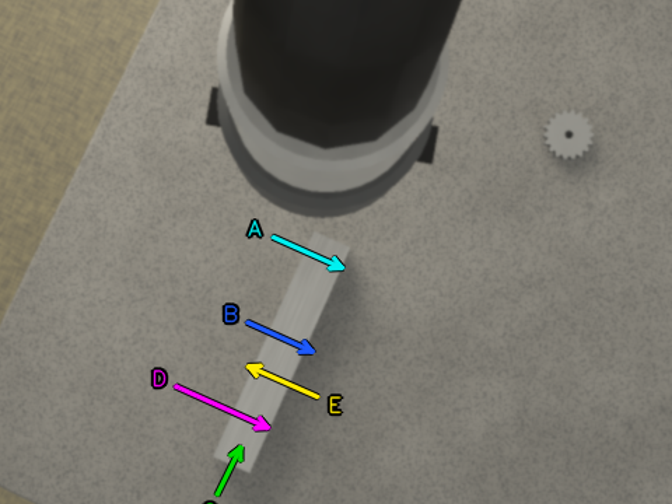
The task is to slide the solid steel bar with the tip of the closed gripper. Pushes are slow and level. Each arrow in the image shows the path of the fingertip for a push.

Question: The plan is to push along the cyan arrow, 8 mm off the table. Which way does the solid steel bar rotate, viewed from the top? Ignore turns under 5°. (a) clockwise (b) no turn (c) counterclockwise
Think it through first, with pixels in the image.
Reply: The push goes from (273, 237) to (342, 267).
In the image, it goes mostly right.
The center of mass is at (282, 350).
The push's line passes above the center of mass.
Pushing right, above the center of mass, turns it clockwise.
Answer: a
